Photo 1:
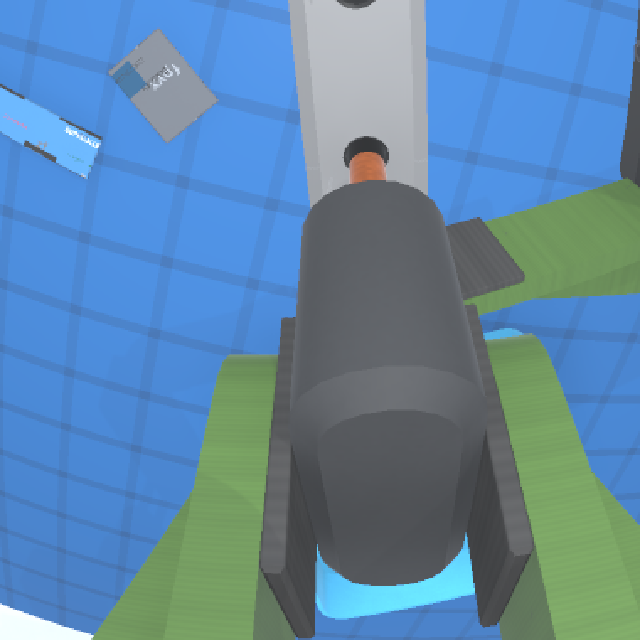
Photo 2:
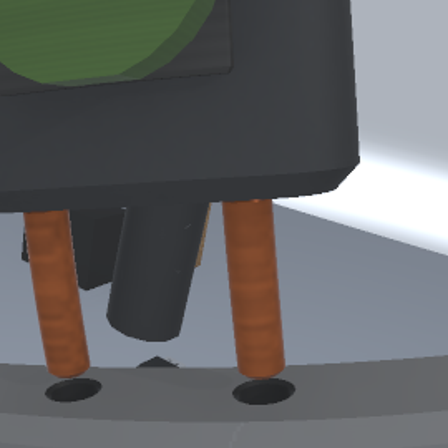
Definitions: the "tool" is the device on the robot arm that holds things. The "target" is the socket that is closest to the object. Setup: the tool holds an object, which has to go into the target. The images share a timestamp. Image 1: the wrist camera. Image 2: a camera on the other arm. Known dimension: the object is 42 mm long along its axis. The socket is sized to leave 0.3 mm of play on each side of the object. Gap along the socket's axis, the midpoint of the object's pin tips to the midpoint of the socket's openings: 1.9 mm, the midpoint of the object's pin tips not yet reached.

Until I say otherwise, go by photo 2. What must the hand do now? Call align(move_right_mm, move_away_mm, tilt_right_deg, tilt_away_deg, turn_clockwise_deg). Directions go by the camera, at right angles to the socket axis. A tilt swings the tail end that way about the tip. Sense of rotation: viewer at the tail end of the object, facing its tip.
align(0.0, 0.0, 0, 0, 0)
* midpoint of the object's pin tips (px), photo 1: (370, 225)
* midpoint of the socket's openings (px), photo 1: (369, 216)
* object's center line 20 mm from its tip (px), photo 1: (378, 336)
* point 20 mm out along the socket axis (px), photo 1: (377, 323)
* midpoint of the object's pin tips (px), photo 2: (161, 373)
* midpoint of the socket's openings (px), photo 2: (164, 392)
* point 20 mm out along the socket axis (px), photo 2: (138, 180)
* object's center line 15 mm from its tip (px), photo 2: (141, 214)
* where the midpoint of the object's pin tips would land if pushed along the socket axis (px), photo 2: (164, 392)
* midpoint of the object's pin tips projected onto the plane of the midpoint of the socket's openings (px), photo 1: (369, 216)
